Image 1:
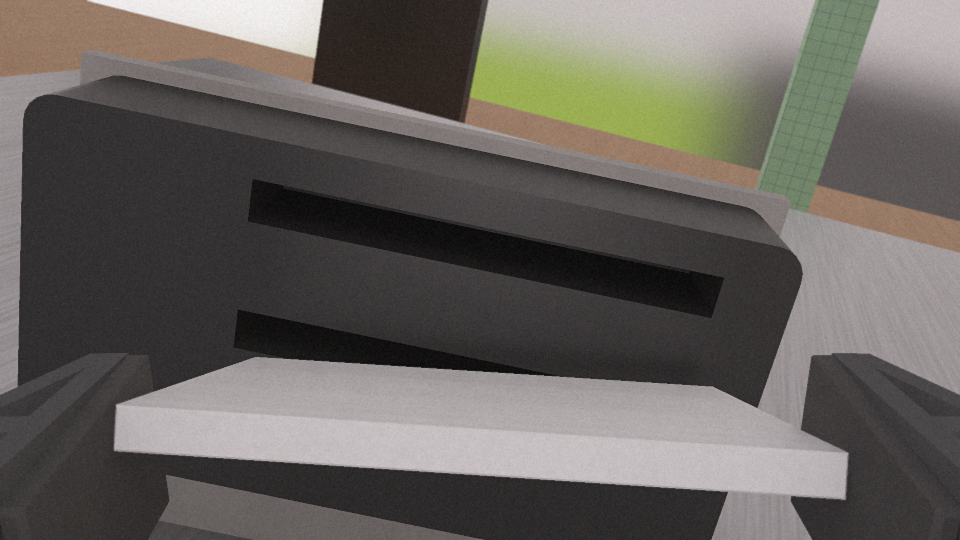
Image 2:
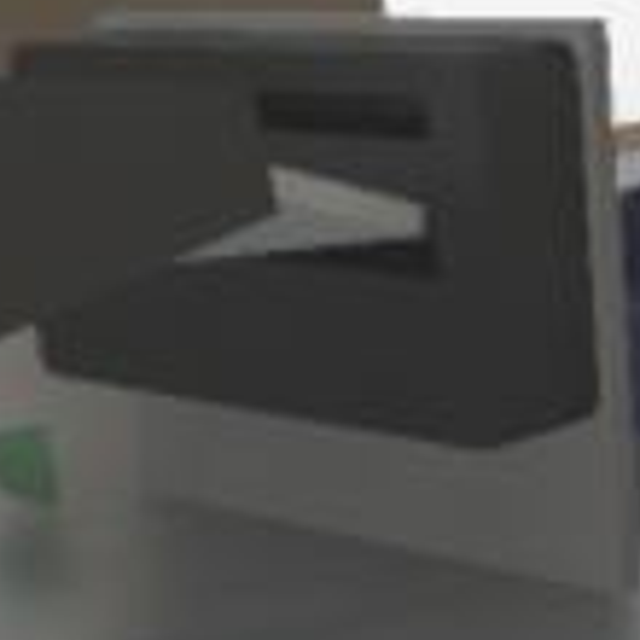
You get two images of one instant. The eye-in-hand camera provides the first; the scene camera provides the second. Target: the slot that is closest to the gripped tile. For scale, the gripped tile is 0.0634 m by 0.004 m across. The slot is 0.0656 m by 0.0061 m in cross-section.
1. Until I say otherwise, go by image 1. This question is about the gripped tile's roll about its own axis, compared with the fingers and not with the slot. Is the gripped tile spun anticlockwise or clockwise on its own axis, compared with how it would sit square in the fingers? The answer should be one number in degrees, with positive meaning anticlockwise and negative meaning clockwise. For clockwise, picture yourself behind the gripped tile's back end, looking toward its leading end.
-4

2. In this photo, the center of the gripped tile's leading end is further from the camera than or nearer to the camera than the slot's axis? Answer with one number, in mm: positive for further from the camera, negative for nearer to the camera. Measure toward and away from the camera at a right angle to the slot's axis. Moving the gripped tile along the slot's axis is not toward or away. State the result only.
-1.4

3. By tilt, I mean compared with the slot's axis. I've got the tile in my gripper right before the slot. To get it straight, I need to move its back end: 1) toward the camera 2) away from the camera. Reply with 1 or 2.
2

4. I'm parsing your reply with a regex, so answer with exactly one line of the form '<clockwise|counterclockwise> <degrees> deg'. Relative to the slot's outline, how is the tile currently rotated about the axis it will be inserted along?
counterclockwise 8 deg

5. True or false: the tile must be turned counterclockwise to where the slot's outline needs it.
False
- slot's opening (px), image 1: [458, 374]
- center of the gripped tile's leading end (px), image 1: [482, 386]
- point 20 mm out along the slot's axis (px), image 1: [445, 447]
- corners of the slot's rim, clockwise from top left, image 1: [237, 309], [684, 402], [673, 438], [233, 347]
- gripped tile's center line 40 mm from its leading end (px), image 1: [479, 439]
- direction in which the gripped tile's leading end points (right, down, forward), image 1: [0.01, 0.01, 1.00]
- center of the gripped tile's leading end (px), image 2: [270, 238]
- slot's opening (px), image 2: [281, 241]
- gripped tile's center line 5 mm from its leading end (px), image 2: [244, 231]
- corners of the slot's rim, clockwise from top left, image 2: [141, 207], [435, 236], [439, 279], [145, 246]
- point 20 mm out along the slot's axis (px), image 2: [177, 265]
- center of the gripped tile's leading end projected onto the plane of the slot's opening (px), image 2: [297, 232]
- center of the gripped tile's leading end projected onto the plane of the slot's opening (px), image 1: [484, 369]
